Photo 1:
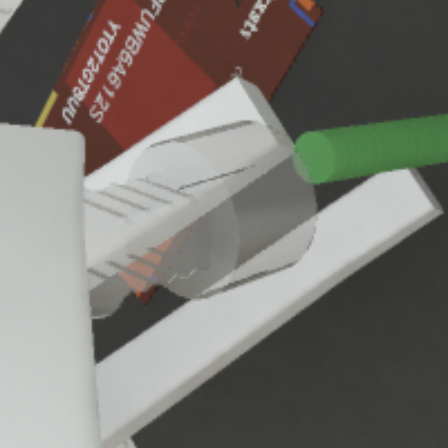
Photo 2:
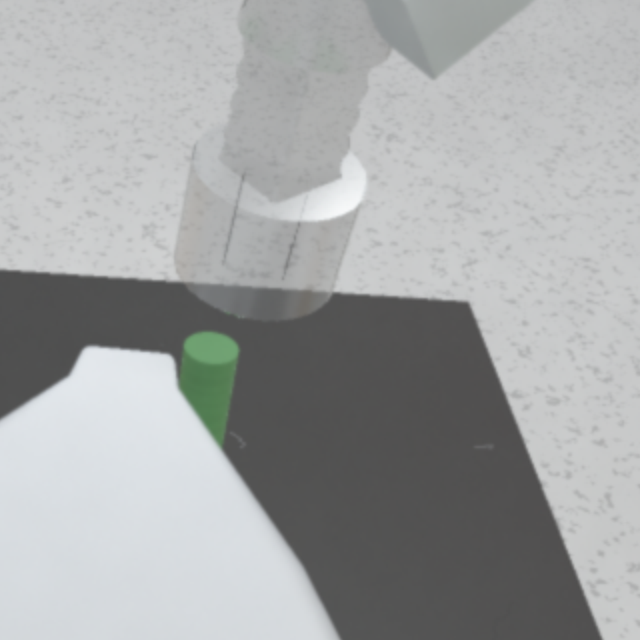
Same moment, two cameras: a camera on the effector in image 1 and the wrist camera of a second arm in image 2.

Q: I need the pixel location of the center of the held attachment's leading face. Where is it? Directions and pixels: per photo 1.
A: (258, 195)

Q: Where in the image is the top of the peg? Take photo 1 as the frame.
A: (313, 157)

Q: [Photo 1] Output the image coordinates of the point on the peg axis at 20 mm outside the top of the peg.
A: (191, 175)

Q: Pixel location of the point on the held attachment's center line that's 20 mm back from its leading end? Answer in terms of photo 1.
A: (117, 240)

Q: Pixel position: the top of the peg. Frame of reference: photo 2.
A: (211, 347)

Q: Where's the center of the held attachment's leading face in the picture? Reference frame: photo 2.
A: (253, 268)

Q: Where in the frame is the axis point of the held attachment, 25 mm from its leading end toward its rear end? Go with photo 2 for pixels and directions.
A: (316, 24)

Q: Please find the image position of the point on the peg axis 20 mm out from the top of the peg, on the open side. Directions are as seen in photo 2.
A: (237, 174)

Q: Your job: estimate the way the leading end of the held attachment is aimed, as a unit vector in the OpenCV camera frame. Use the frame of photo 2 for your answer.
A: [-0.11, 0.64, 0.76]

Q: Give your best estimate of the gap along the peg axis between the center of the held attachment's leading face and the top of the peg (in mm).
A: 11 mm

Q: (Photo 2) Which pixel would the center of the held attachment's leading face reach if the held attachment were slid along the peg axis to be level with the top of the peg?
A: (238, 356)

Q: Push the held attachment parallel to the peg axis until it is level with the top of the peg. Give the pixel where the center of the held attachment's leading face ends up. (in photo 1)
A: (321, 184)

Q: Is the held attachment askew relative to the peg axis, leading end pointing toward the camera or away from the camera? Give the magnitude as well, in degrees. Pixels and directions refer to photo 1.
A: toward, 5°

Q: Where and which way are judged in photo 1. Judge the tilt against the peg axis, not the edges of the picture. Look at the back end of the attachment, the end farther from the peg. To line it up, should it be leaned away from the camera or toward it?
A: Toward it

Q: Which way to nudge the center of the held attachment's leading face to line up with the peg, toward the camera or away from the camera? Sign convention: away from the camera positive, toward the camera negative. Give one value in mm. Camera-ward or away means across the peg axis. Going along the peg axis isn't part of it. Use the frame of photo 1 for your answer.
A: 0

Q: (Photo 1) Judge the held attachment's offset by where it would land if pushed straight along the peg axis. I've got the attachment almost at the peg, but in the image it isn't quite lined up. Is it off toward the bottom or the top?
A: bottom

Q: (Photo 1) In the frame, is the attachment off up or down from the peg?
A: down

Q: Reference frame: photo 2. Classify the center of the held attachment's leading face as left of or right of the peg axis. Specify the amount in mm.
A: right, 3 mm
